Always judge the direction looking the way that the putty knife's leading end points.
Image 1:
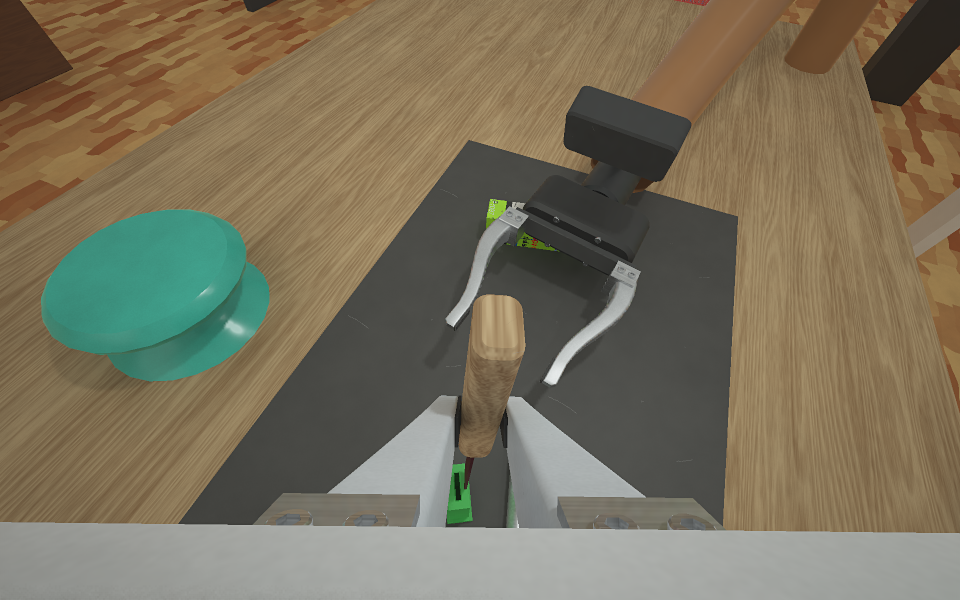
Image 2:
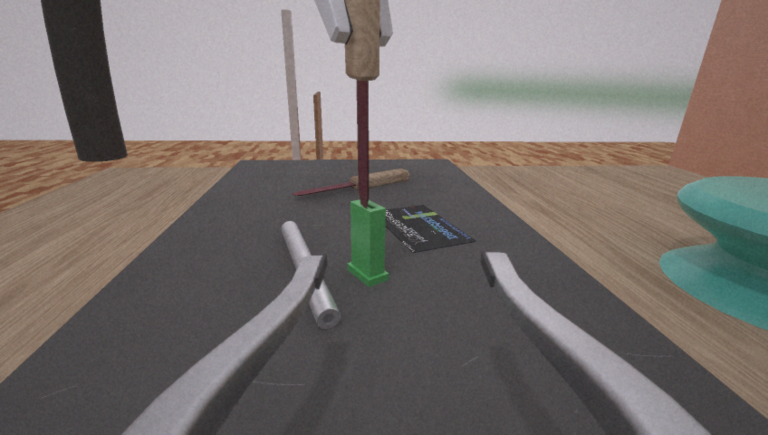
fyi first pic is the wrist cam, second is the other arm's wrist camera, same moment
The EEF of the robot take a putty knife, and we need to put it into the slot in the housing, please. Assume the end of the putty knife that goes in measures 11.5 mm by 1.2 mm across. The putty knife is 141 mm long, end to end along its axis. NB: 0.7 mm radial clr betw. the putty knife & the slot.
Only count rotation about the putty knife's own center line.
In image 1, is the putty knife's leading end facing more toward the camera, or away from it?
Away

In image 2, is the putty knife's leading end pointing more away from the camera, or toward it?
Away
